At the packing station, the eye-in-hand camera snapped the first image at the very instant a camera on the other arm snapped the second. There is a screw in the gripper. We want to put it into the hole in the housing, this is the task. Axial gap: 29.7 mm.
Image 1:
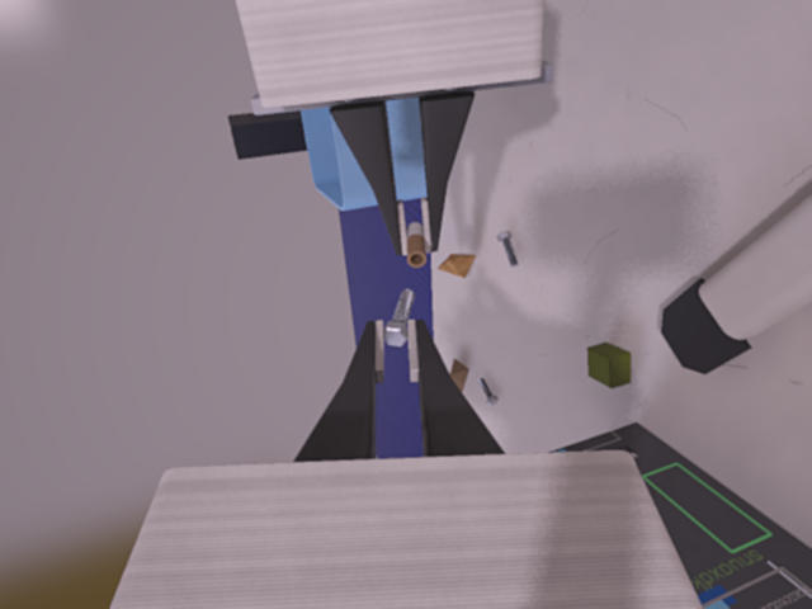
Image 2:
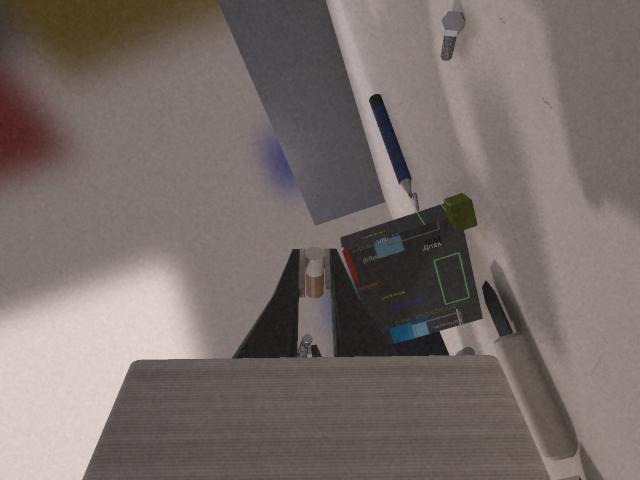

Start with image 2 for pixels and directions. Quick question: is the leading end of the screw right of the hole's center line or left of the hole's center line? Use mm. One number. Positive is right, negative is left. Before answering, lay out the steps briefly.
Leading end at (307, 338), hole at (314, 291)
Gap along the axis ≈ 29.7 mm
Pushed straight in, it lands at (306, 299)
Its miss has a component of 8.1 px left
Scale that way ≈ 2.26 px/mm
Offset = 8.1 / 2.26 = 3.6 mm
Answer: -3.6
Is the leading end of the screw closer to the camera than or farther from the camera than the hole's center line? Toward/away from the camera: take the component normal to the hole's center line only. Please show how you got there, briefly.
Image 2: leading end at (307, 338), hole at (314, 291)
Image 1: leading end at (408, 294), hole at (416, 259)
Let g be the gap along the axis, d the offset away from image 2's camera, and s the offset to the right in image 2
s ≈ -3.6 mm
In image 2 it looks 22.6 mm out along the axis: 0.64 g - 0.77 d - 0.01 s = 22.6
In image 1 it looks 12.3 mm out along the axis: 0.55 g + 0.84 d - 0.03 s = 12.3
Solving: g = 29.5 mm, d = -4.8 mm
Answer: closer
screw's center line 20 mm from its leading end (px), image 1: (395, 333)
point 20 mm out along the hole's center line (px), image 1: (418, 288)
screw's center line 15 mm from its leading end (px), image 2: (301, 353)
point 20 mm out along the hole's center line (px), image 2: (314, 318)
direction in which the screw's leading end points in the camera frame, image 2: [0.24, -0.69, -0.68]
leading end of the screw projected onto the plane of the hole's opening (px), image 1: (407, 250)
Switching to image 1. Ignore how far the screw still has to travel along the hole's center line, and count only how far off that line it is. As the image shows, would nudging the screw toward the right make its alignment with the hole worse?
No
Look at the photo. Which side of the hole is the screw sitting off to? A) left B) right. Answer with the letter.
A
